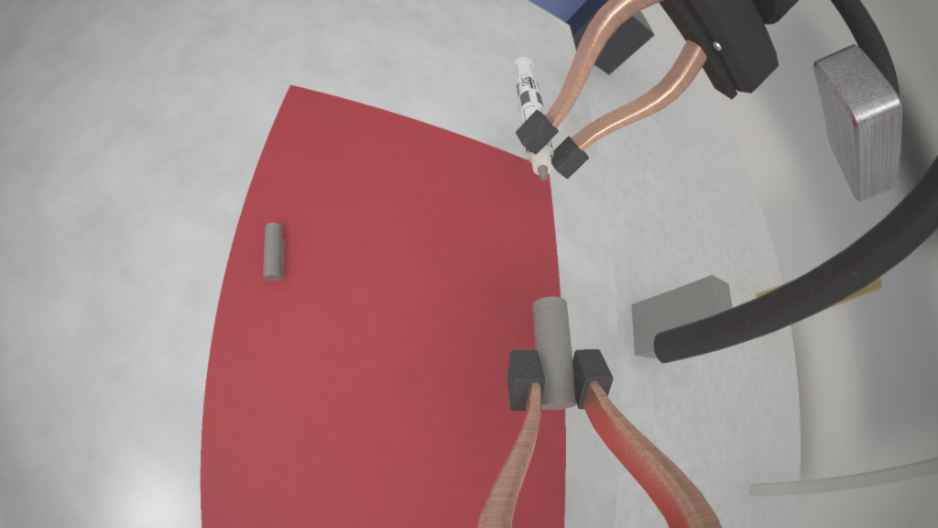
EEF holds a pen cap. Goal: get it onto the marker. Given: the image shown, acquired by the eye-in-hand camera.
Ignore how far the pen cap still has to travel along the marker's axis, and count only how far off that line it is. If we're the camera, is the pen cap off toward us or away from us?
away from us
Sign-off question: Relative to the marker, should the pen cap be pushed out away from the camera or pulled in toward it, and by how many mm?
In toward the camera, 4.1 mm
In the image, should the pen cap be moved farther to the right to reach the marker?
Yes
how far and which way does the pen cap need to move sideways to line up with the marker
4.3 mm right
